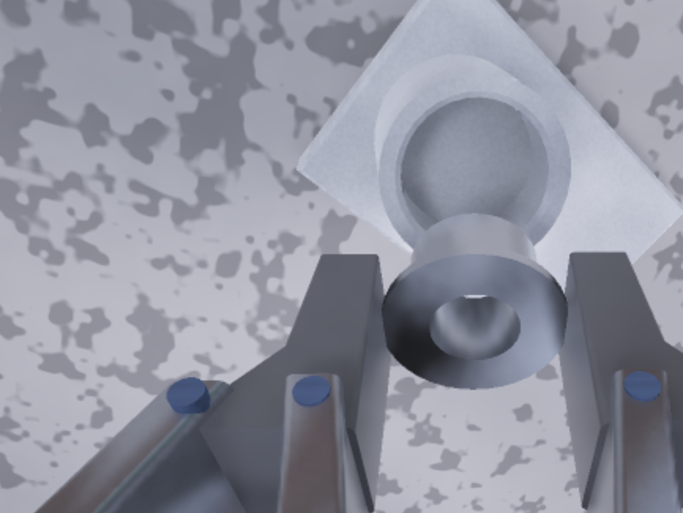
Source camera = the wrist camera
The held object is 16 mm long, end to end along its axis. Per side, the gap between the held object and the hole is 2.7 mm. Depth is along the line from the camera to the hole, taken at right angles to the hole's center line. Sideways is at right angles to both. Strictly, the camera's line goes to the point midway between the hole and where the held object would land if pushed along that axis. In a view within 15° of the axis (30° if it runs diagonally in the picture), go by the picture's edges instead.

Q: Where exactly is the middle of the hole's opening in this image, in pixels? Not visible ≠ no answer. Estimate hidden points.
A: (477, 179)
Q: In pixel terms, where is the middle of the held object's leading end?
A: (474, 266)
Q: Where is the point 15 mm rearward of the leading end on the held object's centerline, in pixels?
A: (475, 323)
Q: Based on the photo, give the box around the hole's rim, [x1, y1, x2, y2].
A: [401, 98, 549, 250]
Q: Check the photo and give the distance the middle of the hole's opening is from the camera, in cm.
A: 12.4 cm
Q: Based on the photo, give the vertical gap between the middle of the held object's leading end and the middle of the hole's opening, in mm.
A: 12 mm
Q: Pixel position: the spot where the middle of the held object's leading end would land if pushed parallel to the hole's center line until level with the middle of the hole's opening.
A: (464, 243)
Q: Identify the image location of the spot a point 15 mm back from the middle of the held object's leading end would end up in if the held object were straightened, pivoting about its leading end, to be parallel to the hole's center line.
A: (488, 303)
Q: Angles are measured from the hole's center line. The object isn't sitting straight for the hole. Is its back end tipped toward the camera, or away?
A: Away
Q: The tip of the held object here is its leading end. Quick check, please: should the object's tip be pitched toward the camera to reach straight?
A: No
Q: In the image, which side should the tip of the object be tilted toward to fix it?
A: Left
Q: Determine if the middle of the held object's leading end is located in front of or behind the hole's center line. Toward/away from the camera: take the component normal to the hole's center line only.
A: behind
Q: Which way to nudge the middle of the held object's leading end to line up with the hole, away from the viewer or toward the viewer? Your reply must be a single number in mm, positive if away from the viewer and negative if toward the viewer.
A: -11
